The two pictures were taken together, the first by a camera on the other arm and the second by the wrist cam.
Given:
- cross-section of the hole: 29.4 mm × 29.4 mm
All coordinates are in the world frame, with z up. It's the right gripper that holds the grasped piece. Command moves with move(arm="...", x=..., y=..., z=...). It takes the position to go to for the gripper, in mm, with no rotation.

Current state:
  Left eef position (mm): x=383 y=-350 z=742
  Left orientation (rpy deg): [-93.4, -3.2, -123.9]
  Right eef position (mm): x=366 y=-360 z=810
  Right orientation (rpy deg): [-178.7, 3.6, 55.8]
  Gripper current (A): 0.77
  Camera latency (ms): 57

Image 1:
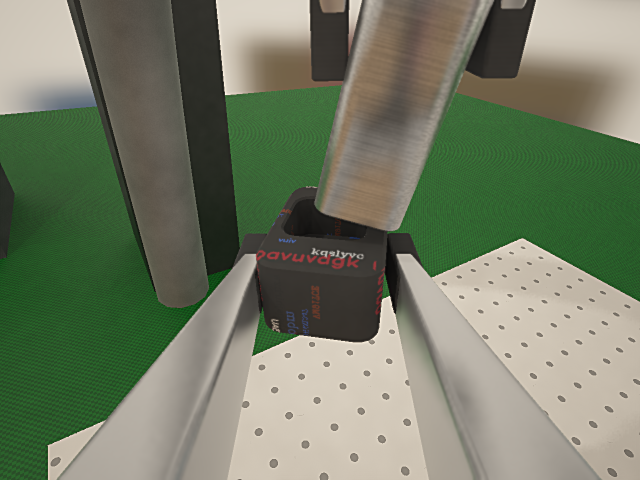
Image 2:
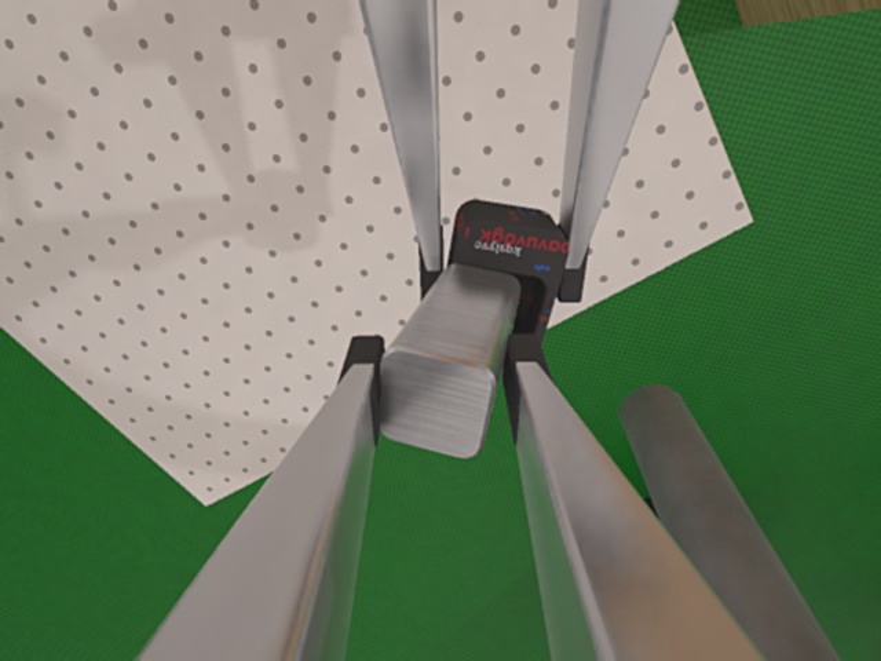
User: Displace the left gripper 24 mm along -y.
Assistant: move(arm="left", x=383, y=-374, z=742)
